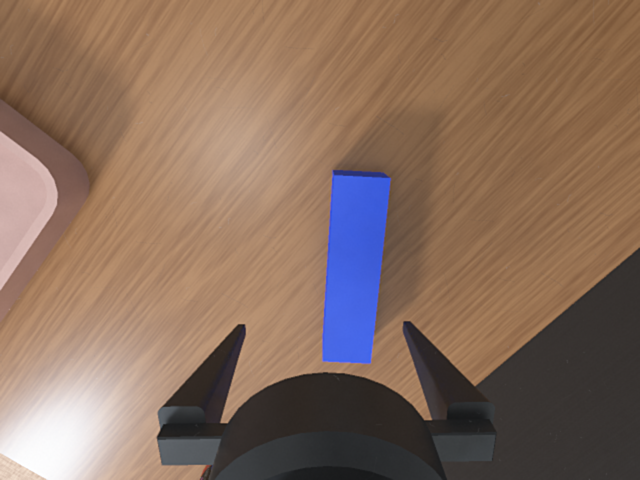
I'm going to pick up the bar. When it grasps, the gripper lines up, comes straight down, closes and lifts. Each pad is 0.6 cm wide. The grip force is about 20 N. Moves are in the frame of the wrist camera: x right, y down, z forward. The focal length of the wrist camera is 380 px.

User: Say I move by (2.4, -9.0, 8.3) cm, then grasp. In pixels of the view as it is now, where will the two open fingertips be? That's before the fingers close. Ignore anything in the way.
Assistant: (305, 167) and (411, 165)

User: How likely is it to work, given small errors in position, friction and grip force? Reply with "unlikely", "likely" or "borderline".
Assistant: unlikely

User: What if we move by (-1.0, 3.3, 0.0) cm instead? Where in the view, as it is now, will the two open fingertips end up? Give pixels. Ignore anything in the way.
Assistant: (224, 400) and (381, 398)

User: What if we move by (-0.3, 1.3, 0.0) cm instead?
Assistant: (239, 357) and (396, 354)

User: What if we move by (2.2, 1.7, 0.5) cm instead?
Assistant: (294, 363) and (447, 360)

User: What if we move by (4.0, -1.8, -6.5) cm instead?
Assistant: (339, 319) and (590, 315)

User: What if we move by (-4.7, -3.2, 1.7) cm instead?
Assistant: (158, 257) and (301, 255)

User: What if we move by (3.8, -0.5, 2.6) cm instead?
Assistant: (326, 306) and (463, 304)

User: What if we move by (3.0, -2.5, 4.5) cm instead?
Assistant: (312, 267) and (437, 265)
